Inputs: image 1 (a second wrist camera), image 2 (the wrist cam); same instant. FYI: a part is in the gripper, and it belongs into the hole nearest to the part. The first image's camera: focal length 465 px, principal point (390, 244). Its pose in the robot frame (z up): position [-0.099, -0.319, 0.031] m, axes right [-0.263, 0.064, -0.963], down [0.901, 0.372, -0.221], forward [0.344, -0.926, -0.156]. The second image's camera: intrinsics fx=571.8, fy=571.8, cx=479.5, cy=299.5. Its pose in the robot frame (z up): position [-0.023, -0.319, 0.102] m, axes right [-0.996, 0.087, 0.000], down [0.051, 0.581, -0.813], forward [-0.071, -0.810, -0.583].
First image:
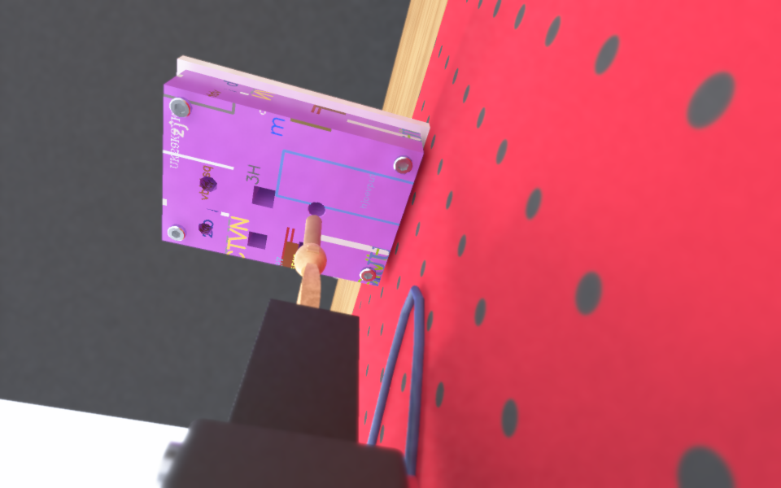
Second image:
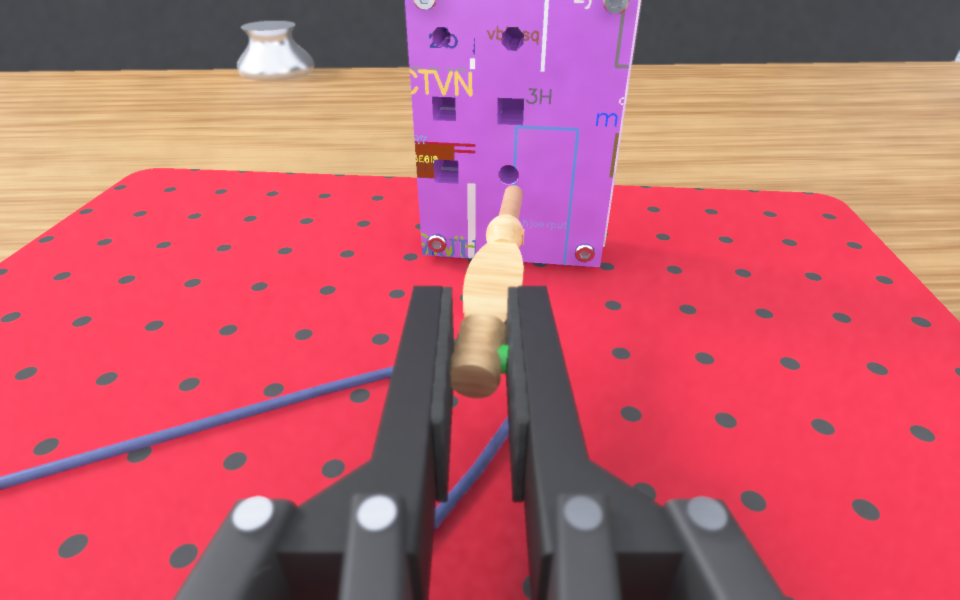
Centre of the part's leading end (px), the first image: (314, 221)
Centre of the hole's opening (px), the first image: (316, 209)
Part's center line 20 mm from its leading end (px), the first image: (310, 258)
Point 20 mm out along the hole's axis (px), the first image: (308, 240)
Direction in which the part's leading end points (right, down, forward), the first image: [-0.08, -0.60, 0.80]
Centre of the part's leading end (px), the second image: (513, 193)
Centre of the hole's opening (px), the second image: (508, 175)
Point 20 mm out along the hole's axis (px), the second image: (501, 204)
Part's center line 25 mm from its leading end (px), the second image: (502, 243)
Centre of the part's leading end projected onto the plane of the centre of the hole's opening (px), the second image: (517, 175)
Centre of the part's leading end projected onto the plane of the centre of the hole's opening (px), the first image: (318, 203)

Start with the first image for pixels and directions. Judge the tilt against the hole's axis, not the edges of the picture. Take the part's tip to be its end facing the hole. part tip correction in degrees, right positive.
5.1

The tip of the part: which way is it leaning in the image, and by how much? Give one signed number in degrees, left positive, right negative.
5.1°

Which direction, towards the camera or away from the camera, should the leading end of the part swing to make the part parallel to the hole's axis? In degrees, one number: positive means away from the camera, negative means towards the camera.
1.4

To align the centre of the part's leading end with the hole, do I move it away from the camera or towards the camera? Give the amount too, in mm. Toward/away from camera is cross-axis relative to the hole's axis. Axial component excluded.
3 mm away

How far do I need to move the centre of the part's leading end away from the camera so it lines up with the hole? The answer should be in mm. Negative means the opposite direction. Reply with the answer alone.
3
